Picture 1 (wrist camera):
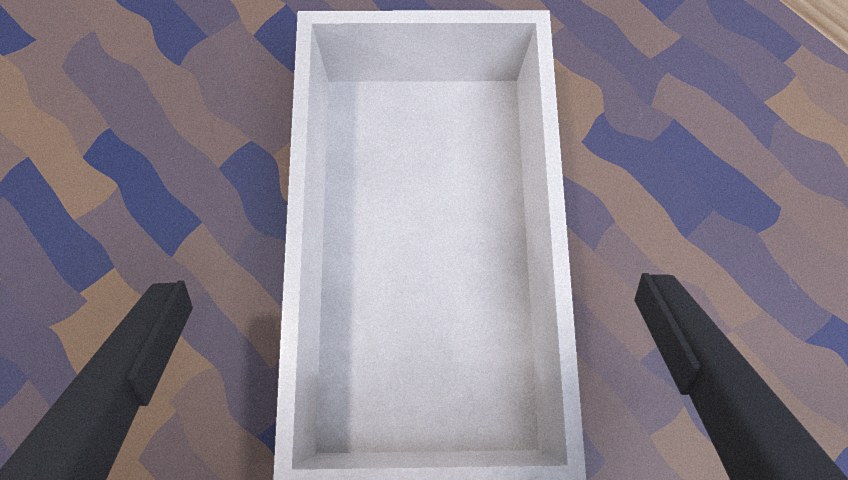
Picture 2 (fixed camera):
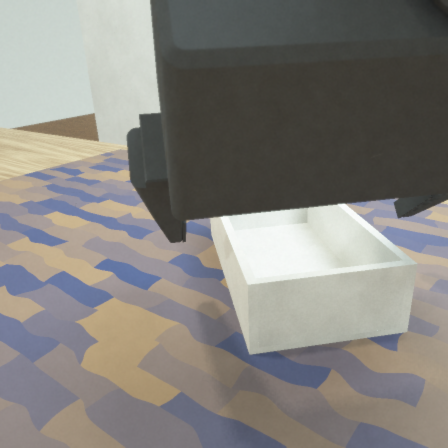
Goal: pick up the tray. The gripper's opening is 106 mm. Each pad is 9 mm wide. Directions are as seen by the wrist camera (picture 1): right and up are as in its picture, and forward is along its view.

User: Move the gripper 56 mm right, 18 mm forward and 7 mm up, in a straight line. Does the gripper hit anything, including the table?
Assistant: Yes.
